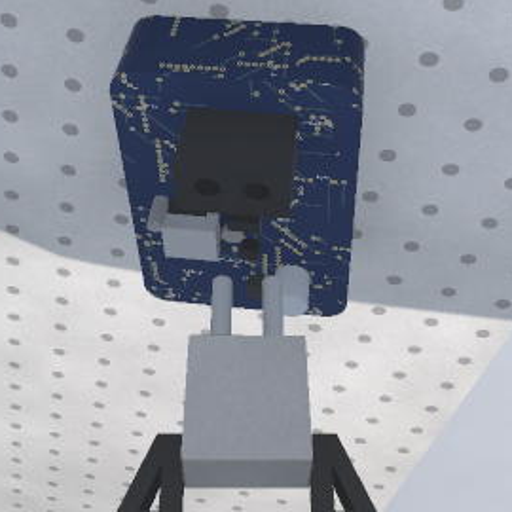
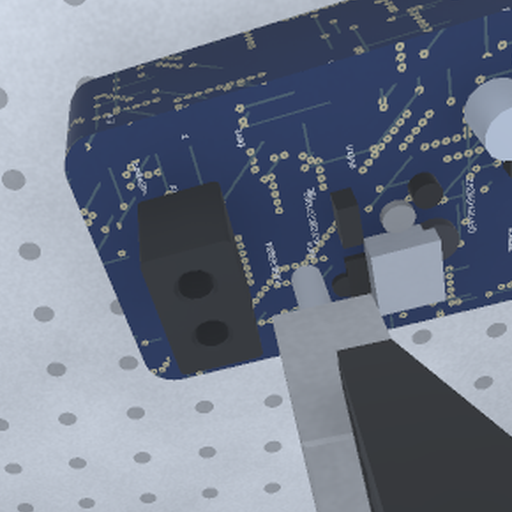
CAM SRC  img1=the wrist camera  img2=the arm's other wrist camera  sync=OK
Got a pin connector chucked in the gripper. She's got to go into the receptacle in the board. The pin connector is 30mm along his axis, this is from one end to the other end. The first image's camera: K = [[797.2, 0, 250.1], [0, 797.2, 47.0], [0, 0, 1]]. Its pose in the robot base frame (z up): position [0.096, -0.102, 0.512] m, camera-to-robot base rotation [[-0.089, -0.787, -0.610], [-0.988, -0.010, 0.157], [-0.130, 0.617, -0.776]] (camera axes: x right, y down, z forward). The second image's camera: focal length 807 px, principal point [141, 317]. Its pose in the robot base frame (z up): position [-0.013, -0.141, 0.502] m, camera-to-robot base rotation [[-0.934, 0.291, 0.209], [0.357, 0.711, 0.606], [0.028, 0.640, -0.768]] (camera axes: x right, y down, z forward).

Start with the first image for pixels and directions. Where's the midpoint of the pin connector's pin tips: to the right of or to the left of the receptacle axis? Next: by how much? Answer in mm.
5.0 mm right

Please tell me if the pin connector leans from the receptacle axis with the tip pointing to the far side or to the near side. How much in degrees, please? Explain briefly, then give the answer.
If it were straight, the pin connector would be seen about 55° from end-on
It's seen about 55° from end-on
Its back end leans 55 - 55 = 0°
So: 0 degrees

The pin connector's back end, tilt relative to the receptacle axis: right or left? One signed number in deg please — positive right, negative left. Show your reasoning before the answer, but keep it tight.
Tip at [247, 281]
20 mm back along its center line: [247, 402]
If it were straight, that would be at [228, 400]
The difference has a component of 18.4 px right
At about 7.06 px/mm, that's 18.4 / 7.06 = 2.6 mm
Its back end leans asin(2.6 / 20) = 7° that way, so its tip points left
So: 7

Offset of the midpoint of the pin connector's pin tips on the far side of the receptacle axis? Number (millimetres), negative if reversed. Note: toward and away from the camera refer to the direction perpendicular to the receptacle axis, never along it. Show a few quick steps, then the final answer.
The first image: tip at [247, 281], receptacle at [231, 191]
The second image: tip at [312, 309], receptacle at [204, 312]
Let g be the gap along the axis, d the offset away from the first image's camera, and s the offset to the right in the first image
s ≈ 5.0 mm
In the first image it looks 13.5 mm out along the axis: 0.76 g + 0.65 d - 0.02 s = 13.5
In the second image it looks 11.6 mm across the axis (right is positive): 1.0 d = 11.6
Solving: g = 8.0 mm, d = 11.6 mm
So: 11.6
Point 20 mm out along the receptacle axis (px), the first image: [210, 299]
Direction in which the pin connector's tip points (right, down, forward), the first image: [0.00, -0.62, 0.78]
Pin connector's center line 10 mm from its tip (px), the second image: [329, 363]
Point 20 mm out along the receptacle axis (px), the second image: [221, 436]
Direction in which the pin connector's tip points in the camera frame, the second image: [0.01, -0.54, 0.84]
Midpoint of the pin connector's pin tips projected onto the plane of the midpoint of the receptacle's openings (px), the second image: [299, 265]
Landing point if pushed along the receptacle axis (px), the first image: [253, 242]

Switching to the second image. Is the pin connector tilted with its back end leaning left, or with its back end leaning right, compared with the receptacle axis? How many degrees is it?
0 degrees
